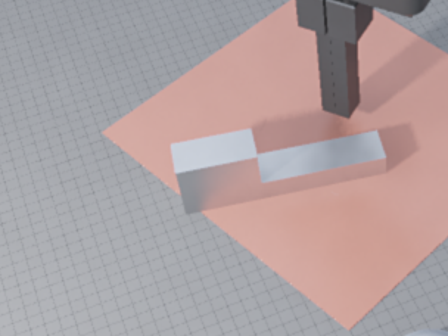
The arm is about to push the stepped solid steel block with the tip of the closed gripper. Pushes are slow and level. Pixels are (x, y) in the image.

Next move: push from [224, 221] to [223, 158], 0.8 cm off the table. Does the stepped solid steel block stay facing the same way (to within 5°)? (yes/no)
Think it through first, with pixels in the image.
In the image, it goes mostly up.
The center of mass is at [258, 168]. Projected to the push's height, it's at [259, 177].
The push's line passes left of the center of mass.
Pushing up, left of the center of mass, turns it clockwise.
Answer: no
